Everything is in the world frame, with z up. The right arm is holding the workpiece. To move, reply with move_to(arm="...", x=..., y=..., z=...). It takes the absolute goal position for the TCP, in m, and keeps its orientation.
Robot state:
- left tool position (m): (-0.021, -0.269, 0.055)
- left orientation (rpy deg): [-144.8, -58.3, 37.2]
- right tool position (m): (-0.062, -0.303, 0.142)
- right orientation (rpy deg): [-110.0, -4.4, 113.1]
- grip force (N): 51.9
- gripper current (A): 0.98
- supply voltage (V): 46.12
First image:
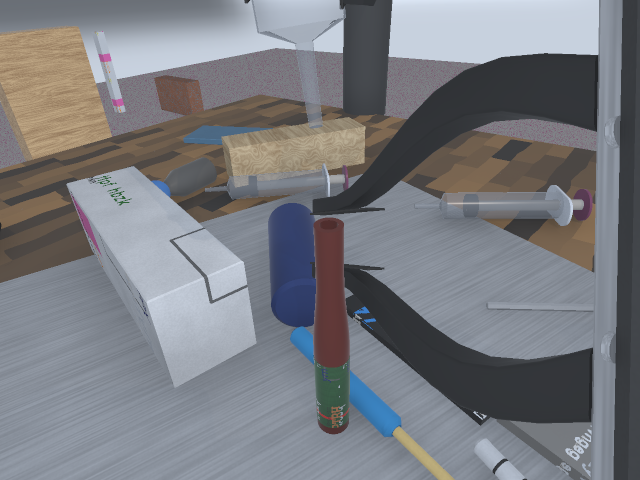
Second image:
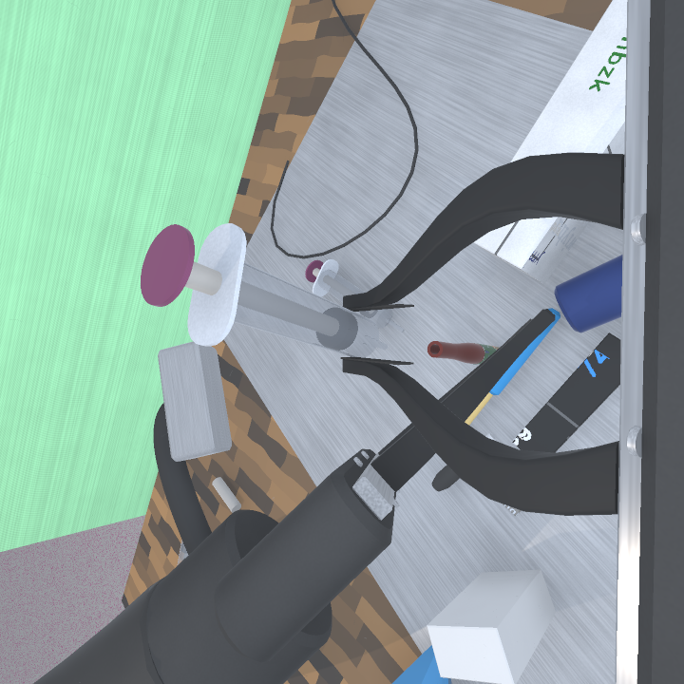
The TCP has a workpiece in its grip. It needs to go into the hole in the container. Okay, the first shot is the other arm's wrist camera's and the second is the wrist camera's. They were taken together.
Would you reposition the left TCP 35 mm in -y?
move_to(arm="left", x=-0.021, y=-0.304, z=0.055)
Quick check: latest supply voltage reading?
46.12 V
